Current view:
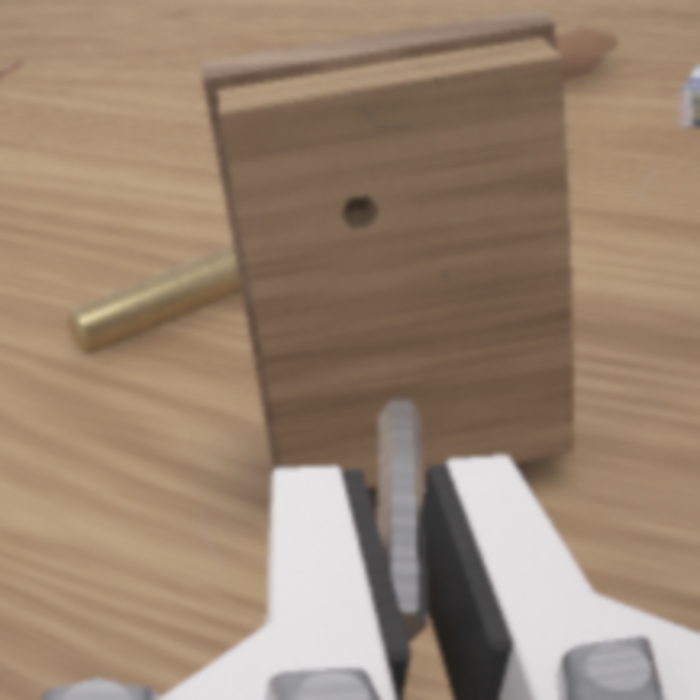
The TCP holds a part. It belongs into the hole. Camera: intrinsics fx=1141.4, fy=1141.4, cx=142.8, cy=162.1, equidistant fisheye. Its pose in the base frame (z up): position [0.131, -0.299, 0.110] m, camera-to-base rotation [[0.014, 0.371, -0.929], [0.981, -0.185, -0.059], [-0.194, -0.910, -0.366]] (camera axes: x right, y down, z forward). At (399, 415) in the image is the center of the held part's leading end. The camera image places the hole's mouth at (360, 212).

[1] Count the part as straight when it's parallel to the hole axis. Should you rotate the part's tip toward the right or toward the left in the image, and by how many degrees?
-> Toward the left, 6°
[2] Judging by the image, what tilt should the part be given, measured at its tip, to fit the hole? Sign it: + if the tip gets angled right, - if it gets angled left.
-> -6°
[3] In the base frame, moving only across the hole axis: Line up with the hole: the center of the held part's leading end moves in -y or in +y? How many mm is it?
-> 0 mm
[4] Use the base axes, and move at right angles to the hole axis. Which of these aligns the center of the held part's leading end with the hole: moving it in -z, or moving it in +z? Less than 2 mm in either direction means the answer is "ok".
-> +z
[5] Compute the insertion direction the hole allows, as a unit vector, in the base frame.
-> [-1.00, 0.07, 0.00]
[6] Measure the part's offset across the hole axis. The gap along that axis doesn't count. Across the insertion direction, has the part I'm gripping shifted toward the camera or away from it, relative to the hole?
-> It has shifted away from the camera.
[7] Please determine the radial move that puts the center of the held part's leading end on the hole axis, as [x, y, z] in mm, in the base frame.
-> [0.0, 0.3, 9.5]
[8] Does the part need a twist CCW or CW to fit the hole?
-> It needs a 10° twist CCW.
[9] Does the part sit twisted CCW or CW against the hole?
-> It sits twisted 10° CW.
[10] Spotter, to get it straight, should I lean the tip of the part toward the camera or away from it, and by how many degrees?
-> Toward the camera, 6°
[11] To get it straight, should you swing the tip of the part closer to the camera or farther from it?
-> closer
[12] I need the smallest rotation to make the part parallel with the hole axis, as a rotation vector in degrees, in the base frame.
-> [0, 5, 7]
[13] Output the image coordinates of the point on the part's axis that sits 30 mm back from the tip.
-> (401, 604)
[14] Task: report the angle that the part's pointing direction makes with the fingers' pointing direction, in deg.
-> 11 deg
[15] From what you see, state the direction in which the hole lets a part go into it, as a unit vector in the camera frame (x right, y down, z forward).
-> [0.05, -0.38, 0.92]
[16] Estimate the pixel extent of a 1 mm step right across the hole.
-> 8.1
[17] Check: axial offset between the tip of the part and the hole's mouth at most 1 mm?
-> no
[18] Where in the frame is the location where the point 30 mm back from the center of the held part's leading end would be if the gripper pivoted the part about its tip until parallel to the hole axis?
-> (447, 620)
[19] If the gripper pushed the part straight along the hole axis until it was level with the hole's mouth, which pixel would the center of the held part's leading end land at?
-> (366, 279)
